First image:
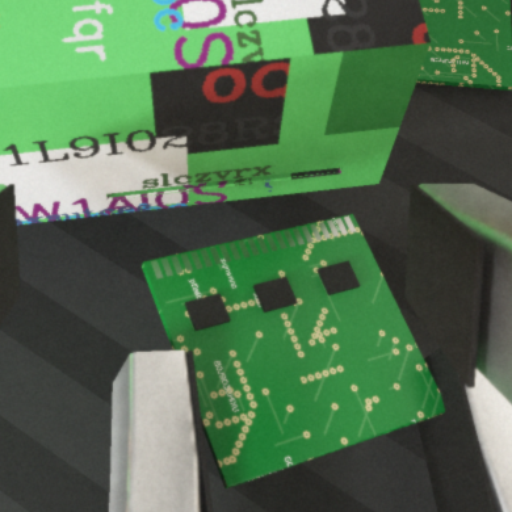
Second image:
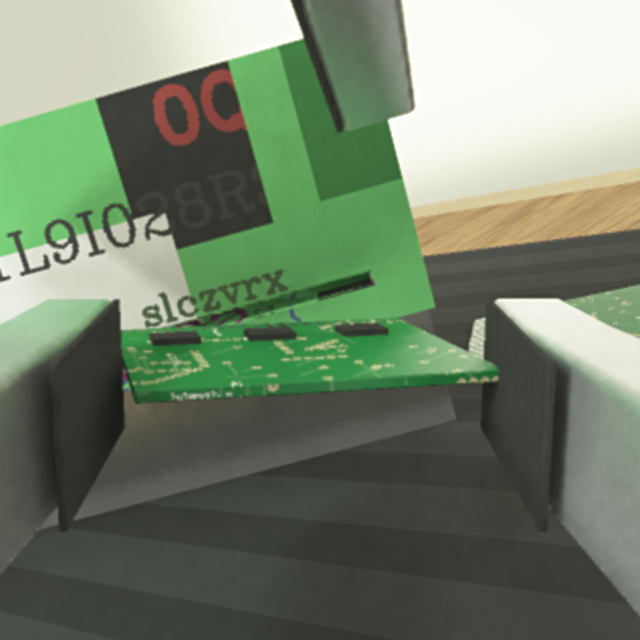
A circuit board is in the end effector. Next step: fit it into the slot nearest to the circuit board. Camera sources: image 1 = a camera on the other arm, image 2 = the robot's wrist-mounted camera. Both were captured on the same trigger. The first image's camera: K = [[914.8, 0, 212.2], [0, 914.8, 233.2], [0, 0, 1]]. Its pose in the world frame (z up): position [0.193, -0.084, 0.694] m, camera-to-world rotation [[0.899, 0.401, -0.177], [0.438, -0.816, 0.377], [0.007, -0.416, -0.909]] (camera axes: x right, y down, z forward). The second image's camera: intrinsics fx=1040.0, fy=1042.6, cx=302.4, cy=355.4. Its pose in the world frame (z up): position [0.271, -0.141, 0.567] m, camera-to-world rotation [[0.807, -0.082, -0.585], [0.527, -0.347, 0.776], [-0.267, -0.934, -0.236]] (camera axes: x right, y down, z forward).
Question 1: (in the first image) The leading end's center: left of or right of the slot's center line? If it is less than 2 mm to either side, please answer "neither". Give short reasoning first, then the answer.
Leading end at (251,238), slot at (225,183)
Gap along the axis ≈ 12.0 mm
Pushed straight in, it lands at (242,183)
Its miss has a component of 17.5 px right
Scale that way ≈ 5.05 px/mm
Offset = 17.5 / 5.05 = 3.5 mm
=> right
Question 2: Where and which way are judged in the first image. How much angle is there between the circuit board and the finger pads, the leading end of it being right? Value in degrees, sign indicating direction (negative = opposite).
-13
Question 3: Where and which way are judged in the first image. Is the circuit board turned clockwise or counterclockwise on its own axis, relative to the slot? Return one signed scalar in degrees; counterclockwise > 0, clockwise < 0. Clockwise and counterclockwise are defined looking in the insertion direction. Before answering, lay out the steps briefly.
Across its leading end, its midline runs from (143,263) to (349,215)
Matched to the slot, that would run from (141,276) to (357,201)
So it's rolled about 15° clockwise
=> -15
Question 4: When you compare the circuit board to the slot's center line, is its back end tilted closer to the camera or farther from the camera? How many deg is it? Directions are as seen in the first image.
2° farther
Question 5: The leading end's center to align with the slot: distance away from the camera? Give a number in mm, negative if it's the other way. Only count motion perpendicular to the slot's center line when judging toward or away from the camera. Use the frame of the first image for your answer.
-1.2
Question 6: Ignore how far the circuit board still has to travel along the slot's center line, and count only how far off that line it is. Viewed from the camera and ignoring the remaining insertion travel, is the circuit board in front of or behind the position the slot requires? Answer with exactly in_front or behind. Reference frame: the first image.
behind
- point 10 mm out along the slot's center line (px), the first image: (232,229)
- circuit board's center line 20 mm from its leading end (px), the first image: (291,330)
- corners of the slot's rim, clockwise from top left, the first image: (108,194), (340,168), (339,173), (109,199)
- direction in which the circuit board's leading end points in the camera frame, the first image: [-0.36, -0.85, 0.38]
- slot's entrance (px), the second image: (240,314)
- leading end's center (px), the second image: (259,328)
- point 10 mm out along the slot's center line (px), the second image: (237,326)
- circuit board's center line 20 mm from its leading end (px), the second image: (286,351)
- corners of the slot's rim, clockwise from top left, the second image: (109,343), (369,272), (373,284), (113,354)
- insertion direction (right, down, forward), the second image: [0.00, -0.24, 0.97]
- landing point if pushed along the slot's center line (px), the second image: (261,313)
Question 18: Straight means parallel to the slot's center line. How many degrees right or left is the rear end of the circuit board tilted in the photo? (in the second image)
13° right.
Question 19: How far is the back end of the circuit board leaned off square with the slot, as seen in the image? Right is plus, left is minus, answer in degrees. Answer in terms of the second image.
13°
